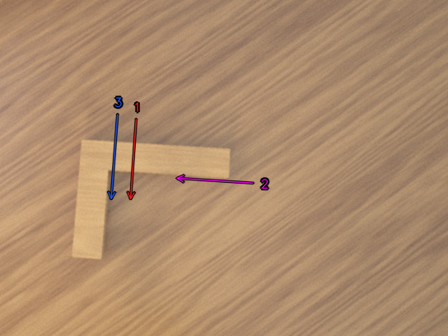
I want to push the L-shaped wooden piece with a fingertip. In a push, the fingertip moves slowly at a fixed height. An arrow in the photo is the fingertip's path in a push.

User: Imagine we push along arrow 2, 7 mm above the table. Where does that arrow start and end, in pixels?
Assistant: From (253, 183) to (177, 178)

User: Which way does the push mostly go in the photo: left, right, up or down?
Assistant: left

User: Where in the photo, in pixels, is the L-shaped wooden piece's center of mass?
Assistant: (131, 178)

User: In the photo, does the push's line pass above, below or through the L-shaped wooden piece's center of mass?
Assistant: Through it

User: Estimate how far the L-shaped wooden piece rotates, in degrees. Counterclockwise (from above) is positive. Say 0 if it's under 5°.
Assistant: 0
